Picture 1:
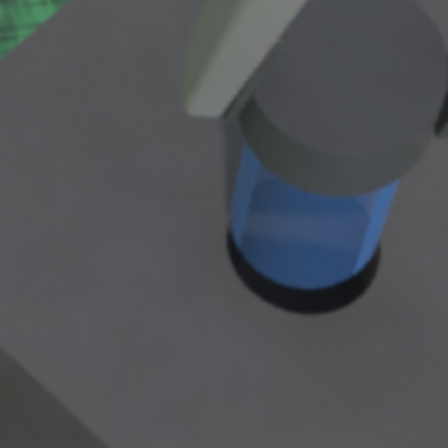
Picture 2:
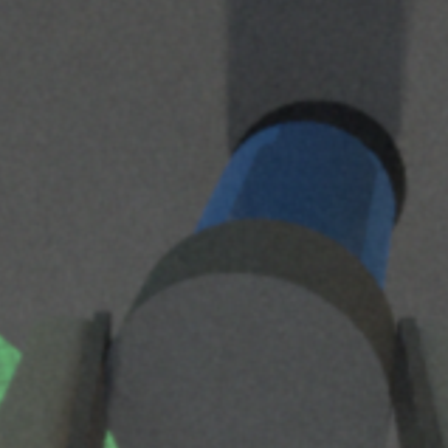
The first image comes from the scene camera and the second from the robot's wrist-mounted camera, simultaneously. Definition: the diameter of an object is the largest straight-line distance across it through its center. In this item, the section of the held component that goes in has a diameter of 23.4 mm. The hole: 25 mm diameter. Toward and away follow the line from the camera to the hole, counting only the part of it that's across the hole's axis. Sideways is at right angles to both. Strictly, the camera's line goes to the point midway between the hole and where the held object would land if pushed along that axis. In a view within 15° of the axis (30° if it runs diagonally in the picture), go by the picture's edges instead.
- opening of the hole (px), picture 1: [303, 243]
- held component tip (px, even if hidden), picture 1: [304, 222]
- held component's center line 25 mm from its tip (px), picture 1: [323, 154]
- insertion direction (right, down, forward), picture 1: [-0.03, 0.41, 0.91]
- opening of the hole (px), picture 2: [315, 187]
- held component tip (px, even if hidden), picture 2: [305, 204]
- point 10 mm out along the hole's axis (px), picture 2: [316, 212]
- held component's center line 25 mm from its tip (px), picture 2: [281, 281]
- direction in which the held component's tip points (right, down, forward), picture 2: [0.17, -0.42, 0.89]
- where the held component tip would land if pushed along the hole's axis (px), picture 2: [305, 186]
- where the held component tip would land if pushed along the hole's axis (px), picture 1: [294, 242]

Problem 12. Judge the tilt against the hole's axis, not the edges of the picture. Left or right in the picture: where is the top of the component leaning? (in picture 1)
Left

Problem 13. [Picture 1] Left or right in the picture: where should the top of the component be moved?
Right

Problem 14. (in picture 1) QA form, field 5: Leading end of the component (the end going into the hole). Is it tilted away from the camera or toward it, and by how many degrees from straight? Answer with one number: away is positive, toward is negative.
5°

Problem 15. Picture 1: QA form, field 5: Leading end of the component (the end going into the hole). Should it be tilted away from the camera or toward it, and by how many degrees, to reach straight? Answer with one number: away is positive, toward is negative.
-5°
